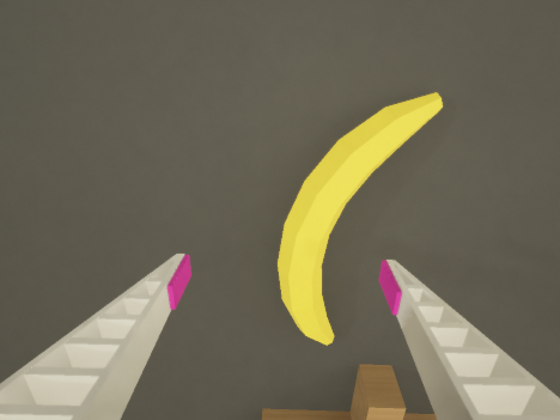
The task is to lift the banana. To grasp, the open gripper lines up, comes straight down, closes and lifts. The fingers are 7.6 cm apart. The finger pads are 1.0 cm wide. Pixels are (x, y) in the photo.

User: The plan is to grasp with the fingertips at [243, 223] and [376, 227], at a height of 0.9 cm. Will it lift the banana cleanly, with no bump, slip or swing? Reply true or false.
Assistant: true
